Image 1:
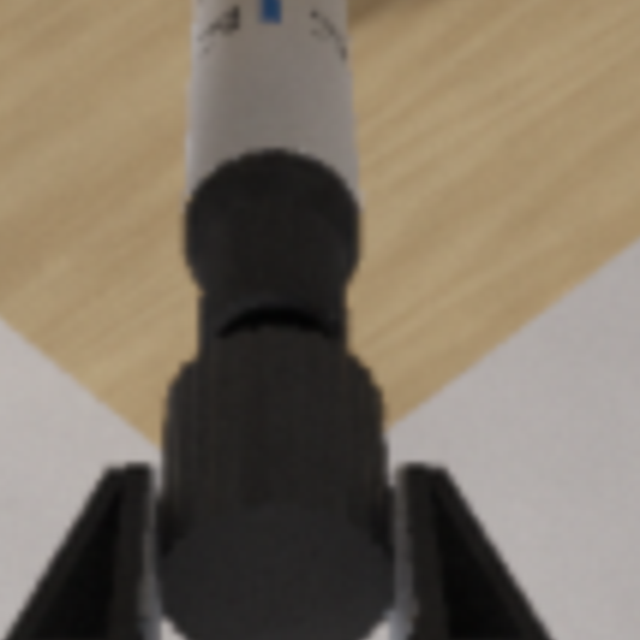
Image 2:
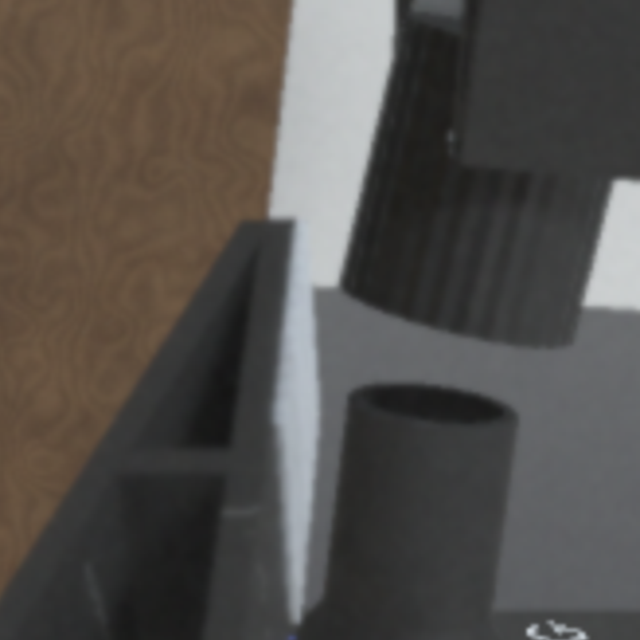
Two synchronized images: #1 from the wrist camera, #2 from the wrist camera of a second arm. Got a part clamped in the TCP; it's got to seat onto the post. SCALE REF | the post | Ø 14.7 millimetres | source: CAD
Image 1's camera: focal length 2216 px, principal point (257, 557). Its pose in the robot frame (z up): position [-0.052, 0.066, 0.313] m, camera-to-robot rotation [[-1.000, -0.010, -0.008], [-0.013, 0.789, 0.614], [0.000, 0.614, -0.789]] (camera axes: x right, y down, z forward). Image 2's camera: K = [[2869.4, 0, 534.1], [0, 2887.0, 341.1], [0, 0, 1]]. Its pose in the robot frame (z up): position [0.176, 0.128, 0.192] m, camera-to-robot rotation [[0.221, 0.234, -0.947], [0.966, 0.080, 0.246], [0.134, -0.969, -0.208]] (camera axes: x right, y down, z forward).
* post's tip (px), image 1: (273, 358)
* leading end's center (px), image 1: (274, 412)
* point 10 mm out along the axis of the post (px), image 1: (274, 417)
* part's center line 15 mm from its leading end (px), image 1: (275, 524)
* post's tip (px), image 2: (433, 403)
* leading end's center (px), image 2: (456, 312)
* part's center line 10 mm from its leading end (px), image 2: (484, 197)
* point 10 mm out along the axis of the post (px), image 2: (448, 288)
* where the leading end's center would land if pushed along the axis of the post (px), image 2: (444, 404)
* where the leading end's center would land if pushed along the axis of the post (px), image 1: (273, 366)

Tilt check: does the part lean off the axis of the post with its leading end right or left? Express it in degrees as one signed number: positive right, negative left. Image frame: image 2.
-6

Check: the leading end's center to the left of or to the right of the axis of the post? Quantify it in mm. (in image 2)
0.9 mm right

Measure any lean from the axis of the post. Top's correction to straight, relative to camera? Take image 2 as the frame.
2° toward the camera.

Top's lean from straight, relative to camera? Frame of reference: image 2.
2° away from the camera.
